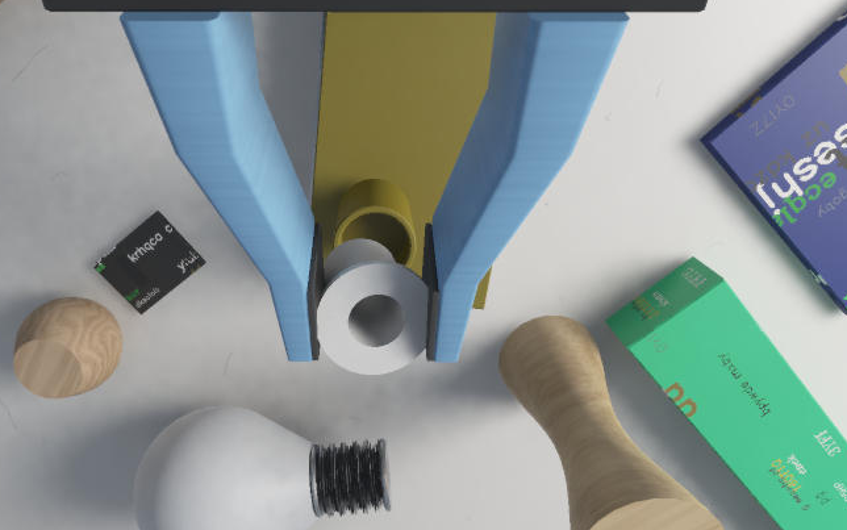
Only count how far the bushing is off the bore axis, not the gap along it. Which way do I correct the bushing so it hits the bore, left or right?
right
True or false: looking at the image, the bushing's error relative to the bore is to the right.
False
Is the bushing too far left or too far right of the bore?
left
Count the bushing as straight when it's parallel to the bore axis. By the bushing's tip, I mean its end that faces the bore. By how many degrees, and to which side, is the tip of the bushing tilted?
9° to the left
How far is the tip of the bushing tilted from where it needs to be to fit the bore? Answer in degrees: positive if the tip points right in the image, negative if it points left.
-9°
